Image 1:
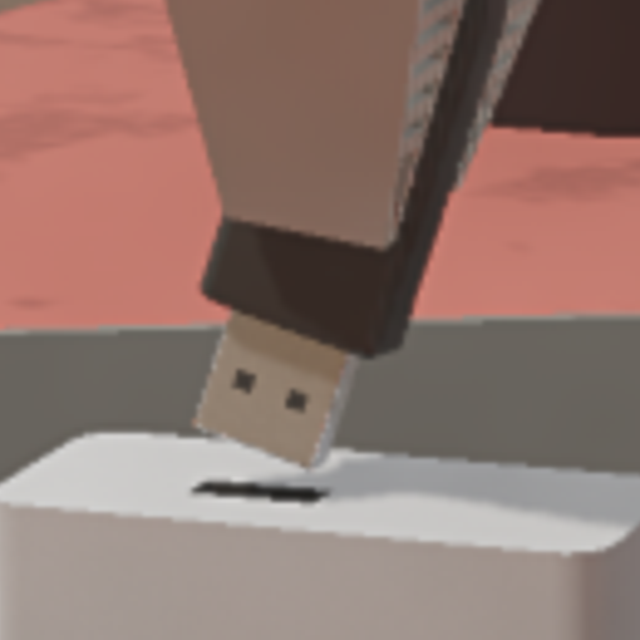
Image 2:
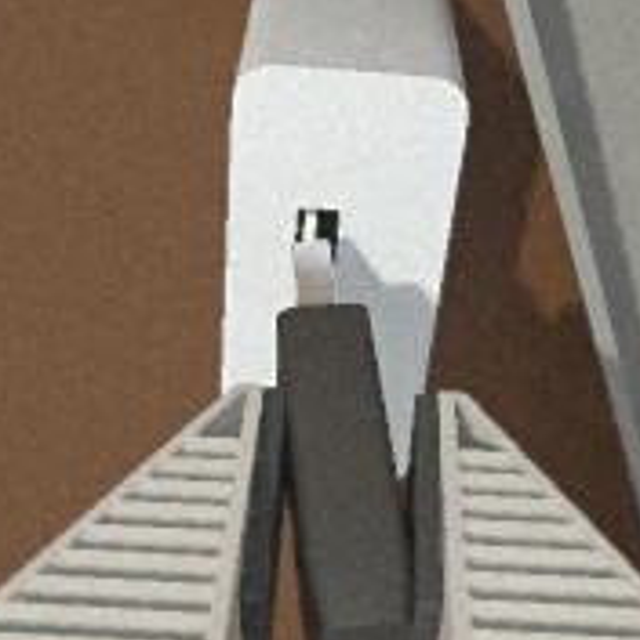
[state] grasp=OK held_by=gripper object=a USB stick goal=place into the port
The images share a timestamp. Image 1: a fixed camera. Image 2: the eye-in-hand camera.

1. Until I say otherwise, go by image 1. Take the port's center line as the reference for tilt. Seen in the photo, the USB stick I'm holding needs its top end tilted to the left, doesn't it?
Yes
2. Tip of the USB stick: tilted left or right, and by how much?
Left by 18°
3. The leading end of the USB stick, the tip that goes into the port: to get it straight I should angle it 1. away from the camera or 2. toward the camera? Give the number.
1
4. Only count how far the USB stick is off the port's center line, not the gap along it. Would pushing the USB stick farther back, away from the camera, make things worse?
No
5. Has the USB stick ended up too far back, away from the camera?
No
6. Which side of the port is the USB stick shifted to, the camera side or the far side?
The camera side, 1 mm.
